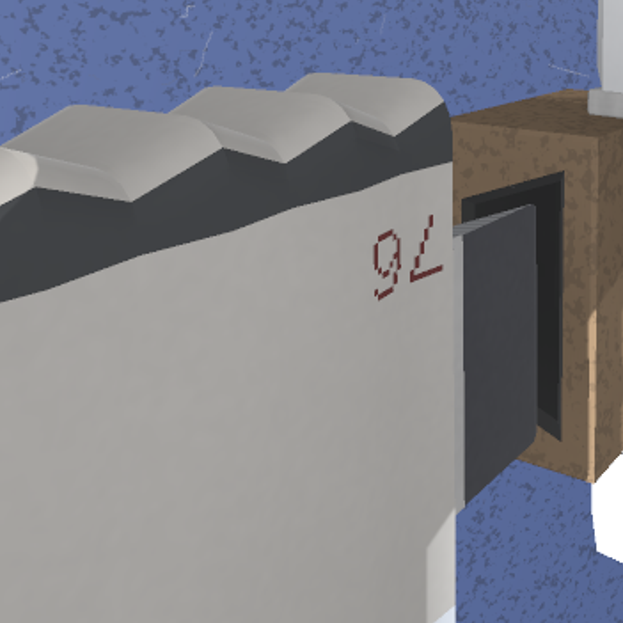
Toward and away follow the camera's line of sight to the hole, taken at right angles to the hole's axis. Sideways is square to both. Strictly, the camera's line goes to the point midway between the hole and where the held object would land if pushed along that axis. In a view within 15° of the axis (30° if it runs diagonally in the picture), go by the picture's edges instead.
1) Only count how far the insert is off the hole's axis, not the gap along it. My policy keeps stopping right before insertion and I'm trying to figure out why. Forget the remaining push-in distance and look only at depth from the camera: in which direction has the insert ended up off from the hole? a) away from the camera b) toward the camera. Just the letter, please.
b

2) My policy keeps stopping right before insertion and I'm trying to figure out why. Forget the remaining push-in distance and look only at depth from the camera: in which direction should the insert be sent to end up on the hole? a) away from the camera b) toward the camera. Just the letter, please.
a
